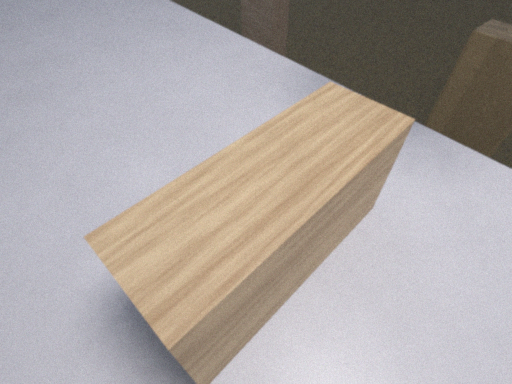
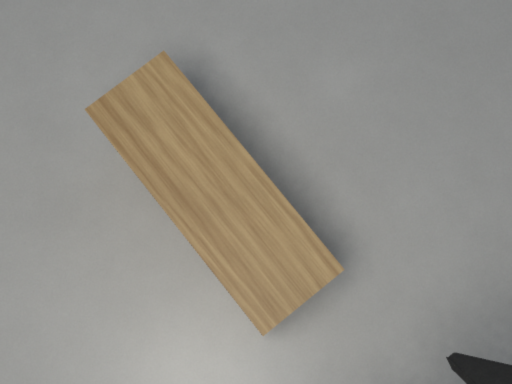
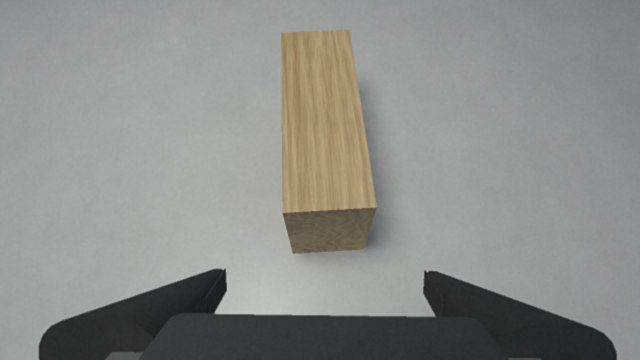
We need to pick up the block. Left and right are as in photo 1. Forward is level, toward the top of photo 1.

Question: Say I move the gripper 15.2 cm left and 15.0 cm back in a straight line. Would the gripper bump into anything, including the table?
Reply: No.
